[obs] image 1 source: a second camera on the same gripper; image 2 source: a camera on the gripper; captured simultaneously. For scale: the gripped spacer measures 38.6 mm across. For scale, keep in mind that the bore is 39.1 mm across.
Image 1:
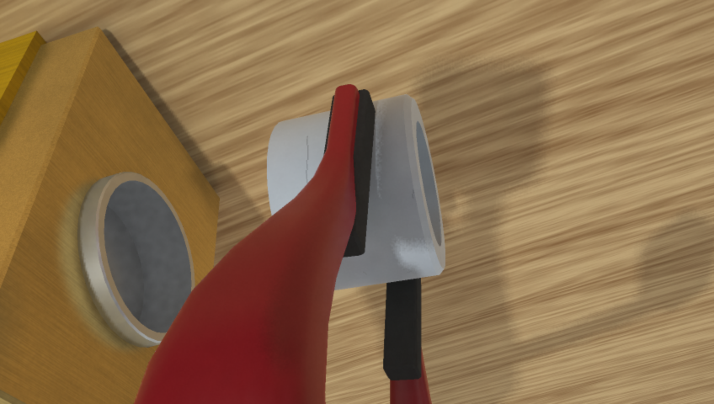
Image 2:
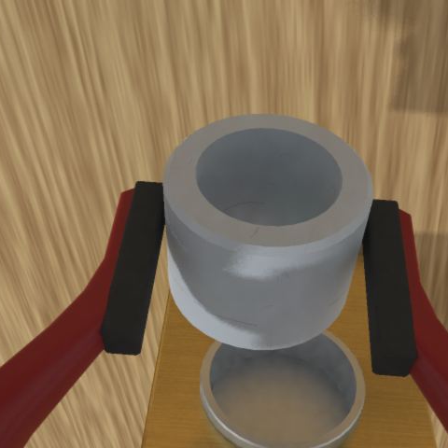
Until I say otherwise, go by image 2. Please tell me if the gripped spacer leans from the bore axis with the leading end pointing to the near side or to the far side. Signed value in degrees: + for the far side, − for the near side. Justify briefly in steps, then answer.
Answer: If it were straight, the gripped spacer would be seen about 46° from end-on
It's seen about 40° from end-on
Its rear end leans 46 - 40 = 6° to the near side, so its leading end points to the far side
Final answer: 6

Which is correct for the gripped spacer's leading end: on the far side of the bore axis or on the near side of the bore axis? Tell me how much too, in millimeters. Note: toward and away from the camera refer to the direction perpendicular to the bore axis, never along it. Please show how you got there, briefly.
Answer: Image 2: leading end at [258, 273], bore at [282, 376]
Image 1: leading end at [302, 206], bore at [152, 255]
Let g be the gap along the axis, d the offset away from image 2's camera, and s the offset to the right in image 2
s ≈ -8.6 mm
In image 2 it looks 20.5 mm out along the axis: 0.61 g + 0.79 d + 0.03 s = 20.5
In image 1 it looks 32.7 mm out along the axis: 0.88 g + 0.35 d + 0.31 s = 32.7
Solving: g = 42.9 mm, d = -6.9 mm
Final answer: Near side, 6.9 mm

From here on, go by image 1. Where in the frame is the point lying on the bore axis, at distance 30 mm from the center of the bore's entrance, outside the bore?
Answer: [264, 225]

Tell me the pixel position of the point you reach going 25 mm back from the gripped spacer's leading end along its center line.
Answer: [412, 186]

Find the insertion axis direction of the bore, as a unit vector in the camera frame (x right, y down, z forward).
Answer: [-0.96, 0.25, 0.14]

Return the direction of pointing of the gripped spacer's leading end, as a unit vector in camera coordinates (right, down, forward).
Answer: [-0.96, 0.17, 0.21]

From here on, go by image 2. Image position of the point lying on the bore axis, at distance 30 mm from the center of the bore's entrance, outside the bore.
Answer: [294, 297]

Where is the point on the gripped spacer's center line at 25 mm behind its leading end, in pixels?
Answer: [267, 187]

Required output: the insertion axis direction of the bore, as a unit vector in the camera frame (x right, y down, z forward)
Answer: [-0.05, 0.77, 0.64]

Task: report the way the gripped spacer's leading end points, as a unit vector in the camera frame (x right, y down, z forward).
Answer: [-0.04, 0.69, 0.72]

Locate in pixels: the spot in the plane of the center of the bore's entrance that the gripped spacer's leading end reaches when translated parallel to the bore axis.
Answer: [247, 393]

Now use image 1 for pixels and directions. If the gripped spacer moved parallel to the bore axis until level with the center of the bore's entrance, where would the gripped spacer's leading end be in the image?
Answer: [127, 253]

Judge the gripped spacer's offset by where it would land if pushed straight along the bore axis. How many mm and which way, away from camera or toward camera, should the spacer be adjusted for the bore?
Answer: 10.9 mm away from the camera.

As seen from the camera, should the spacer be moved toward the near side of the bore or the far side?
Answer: far
